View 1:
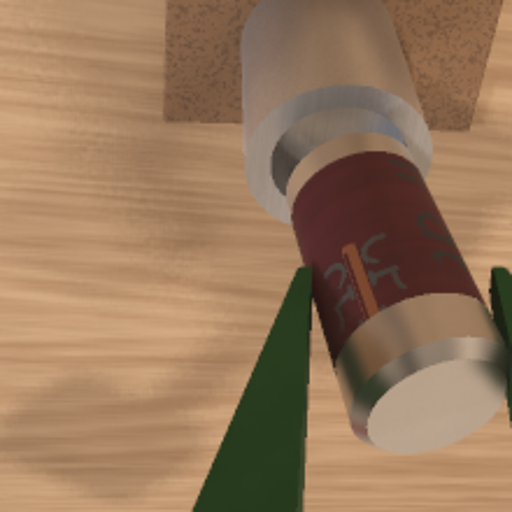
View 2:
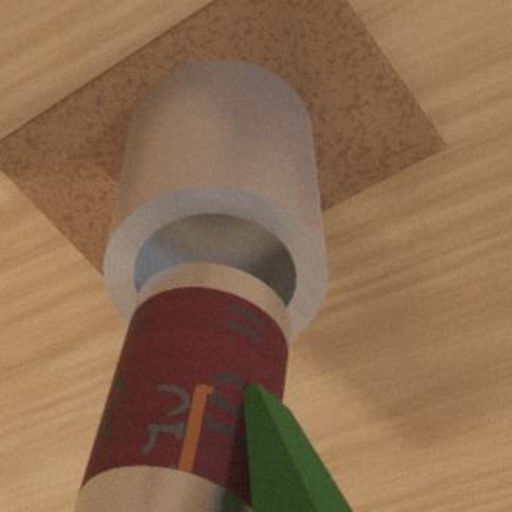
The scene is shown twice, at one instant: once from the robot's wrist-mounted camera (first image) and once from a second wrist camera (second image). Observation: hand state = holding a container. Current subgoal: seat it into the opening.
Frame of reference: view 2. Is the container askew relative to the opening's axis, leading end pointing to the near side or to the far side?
near side
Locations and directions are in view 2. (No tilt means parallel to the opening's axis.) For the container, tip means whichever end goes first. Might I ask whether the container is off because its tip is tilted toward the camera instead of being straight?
Yes
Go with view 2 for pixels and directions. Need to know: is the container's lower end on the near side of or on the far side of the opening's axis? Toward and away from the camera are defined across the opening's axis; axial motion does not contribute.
far side
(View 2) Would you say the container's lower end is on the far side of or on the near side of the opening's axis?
far side
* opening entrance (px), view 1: (339, 162)
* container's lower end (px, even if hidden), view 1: (348, 177)
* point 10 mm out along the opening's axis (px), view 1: (345, 197)
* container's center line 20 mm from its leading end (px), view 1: (379, 257)
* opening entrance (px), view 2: (214, 278)
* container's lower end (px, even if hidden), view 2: (214, 311)
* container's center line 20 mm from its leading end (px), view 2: (193, 410)
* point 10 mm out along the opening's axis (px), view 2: (212, 319)
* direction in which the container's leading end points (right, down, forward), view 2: [0.23, -0.60, 0.77]
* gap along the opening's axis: 6.1 mm
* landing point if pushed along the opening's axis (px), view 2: (215, 286)
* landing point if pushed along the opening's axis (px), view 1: (344, 156)
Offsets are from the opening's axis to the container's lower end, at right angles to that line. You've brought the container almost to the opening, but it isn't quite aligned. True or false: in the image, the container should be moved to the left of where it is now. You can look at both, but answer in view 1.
True
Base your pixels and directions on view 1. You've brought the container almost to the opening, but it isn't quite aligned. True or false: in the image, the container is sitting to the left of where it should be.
False
